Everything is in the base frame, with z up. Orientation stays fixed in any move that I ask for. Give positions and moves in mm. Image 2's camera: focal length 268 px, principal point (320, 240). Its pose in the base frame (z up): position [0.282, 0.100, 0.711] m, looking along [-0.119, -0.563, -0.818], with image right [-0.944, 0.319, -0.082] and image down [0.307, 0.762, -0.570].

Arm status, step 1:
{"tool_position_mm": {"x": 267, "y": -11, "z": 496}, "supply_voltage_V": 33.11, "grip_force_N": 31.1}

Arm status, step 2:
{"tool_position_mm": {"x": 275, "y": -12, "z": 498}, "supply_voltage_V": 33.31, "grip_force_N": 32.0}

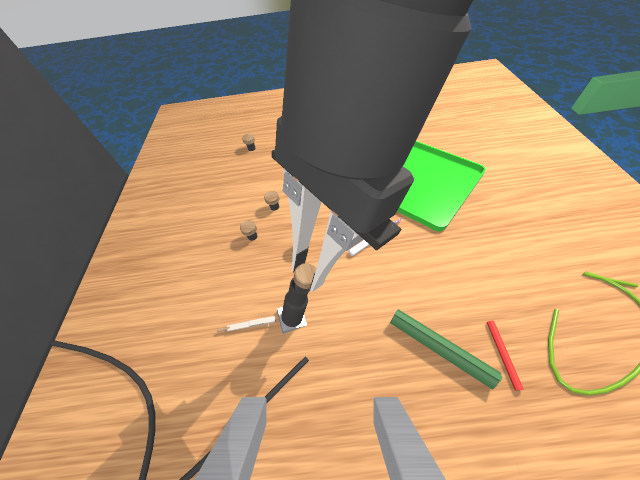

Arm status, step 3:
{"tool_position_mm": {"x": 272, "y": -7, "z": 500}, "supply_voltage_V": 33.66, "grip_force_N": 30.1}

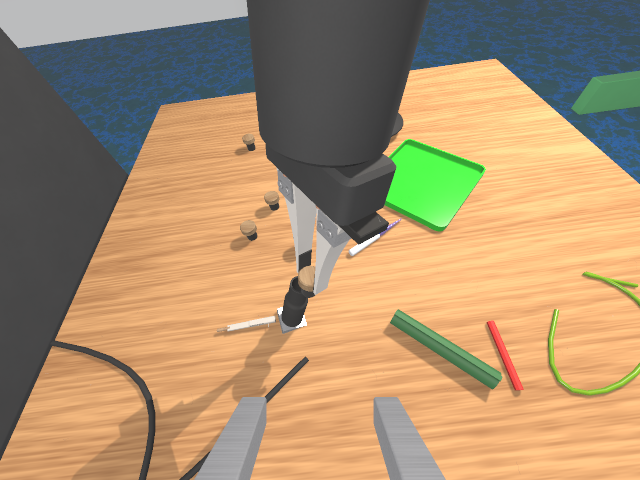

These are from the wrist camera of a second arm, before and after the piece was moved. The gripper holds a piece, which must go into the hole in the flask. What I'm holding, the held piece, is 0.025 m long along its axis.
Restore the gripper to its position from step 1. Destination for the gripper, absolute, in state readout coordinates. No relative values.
{"x": 267, "y": -11, "z": 496}
